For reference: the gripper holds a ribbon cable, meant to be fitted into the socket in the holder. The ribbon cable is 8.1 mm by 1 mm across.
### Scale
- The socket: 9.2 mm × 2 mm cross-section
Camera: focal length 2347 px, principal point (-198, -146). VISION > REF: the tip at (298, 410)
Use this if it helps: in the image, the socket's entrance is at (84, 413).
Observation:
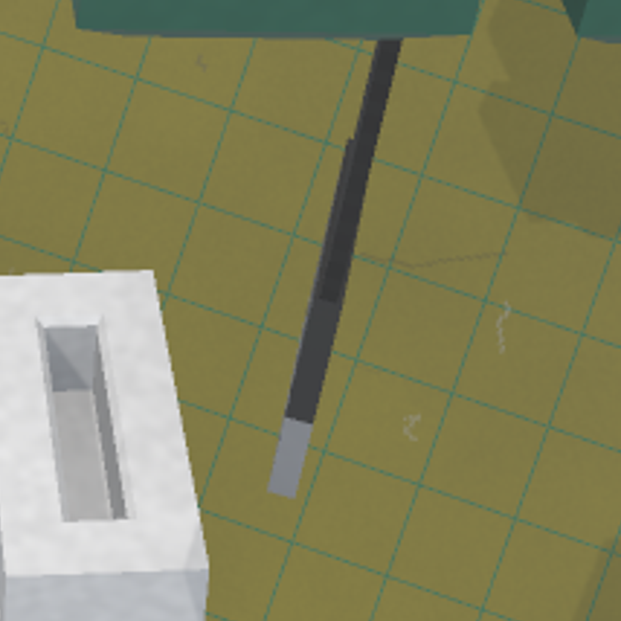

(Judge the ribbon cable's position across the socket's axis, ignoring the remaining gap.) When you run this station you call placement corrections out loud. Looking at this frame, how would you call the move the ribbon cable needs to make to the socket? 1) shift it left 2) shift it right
1
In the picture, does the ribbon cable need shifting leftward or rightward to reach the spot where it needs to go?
It needs shifting leftward.
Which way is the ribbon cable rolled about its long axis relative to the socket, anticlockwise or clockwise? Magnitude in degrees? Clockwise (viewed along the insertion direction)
clockwise, 20°
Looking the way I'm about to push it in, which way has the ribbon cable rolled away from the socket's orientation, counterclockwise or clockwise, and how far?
Clockwise, 20°.
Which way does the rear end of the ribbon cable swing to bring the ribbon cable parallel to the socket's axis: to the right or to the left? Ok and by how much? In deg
left, 4°
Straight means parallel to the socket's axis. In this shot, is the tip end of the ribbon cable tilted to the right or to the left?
It's tilted to the left.
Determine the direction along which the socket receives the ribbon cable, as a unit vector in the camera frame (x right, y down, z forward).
[0.04, 0.81, 0.59]
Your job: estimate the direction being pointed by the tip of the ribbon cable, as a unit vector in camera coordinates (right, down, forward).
[-0.03, 0.80, 0.60]
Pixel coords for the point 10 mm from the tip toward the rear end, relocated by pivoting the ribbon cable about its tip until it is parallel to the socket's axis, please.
(324, 214)
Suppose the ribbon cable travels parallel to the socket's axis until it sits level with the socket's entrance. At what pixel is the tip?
(298, 414)
